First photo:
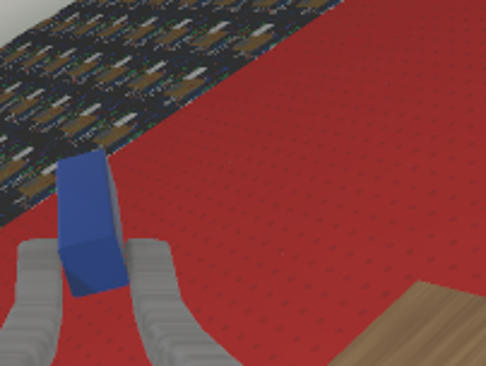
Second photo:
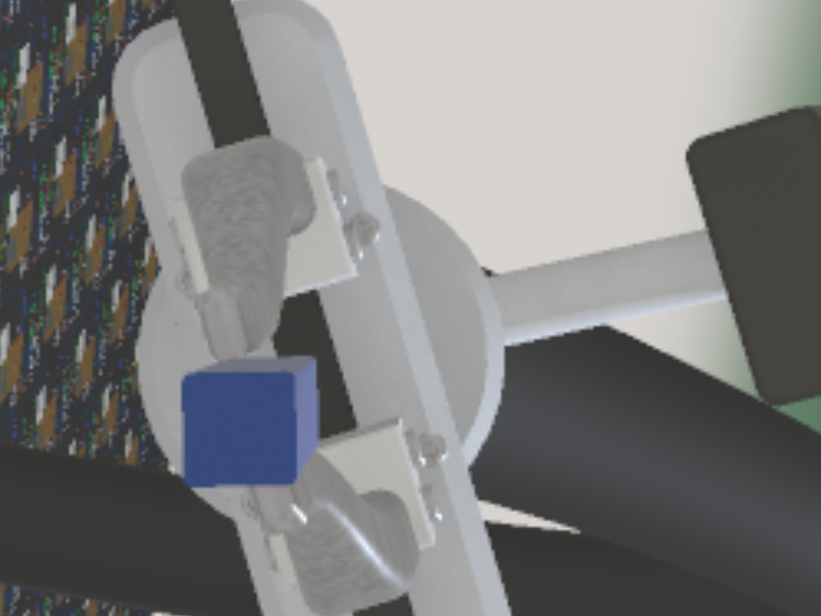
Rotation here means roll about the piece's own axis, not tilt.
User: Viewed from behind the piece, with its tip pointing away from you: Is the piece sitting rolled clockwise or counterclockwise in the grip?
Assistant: counterclockwise
